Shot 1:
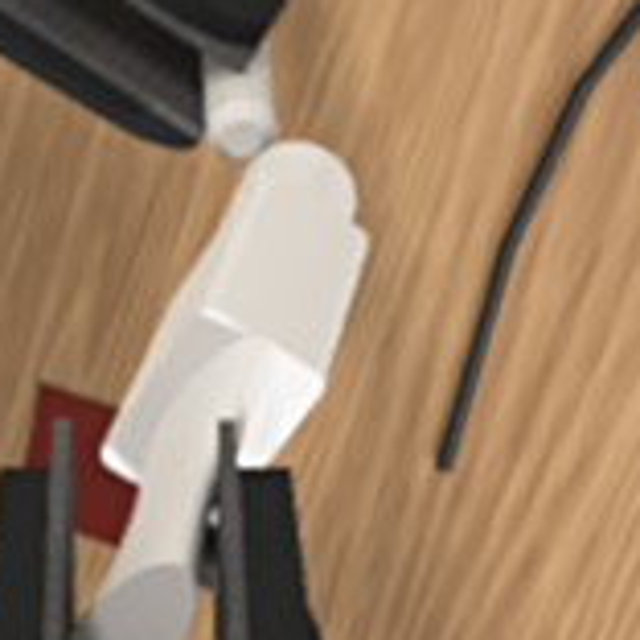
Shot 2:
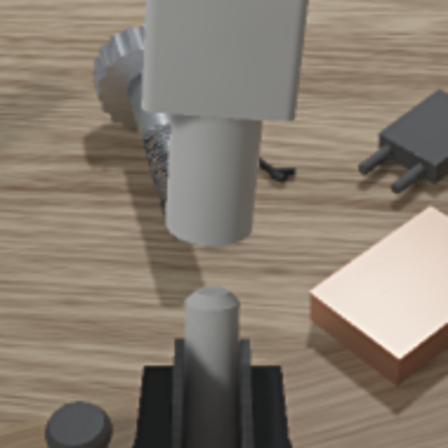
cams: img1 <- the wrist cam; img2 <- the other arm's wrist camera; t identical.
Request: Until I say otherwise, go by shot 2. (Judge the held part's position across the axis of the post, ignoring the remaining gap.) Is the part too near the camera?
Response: No
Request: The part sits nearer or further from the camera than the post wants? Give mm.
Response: Further, 6.3 mm.
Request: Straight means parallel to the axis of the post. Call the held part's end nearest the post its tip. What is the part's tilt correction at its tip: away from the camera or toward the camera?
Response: The tip needs 13° toward the camera.
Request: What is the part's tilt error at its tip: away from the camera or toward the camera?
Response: The tip is off by 13° away from the camera.
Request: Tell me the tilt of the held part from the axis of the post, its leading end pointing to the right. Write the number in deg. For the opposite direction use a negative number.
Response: -4
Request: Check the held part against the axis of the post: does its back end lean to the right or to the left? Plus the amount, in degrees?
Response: 4° right
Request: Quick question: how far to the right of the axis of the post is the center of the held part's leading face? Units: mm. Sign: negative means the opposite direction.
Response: -0.4
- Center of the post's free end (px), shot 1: (242, 138)
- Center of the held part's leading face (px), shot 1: (298, 194)
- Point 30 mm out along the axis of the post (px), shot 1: (254, 285)
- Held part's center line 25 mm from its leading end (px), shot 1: (254, 307)
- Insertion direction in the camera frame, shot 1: [-0.02, -0.60, 0.80]
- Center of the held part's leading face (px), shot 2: (209, 226)
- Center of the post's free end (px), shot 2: (212, 290)
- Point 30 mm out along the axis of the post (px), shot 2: (212, 62)
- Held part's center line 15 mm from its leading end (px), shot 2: (216, 123)
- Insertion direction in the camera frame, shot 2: [0.00, 0.93, 0.37]
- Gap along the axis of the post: 7.3 mm
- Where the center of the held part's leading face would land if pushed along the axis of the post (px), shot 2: (209, 277)
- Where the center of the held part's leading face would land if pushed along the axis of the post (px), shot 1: (294, 161)
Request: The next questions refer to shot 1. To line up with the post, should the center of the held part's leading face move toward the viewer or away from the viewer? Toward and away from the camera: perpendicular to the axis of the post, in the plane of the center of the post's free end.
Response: Toward
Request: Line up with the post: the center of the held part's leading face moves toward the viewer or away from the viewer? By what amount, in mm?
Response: 3.4 mm toward
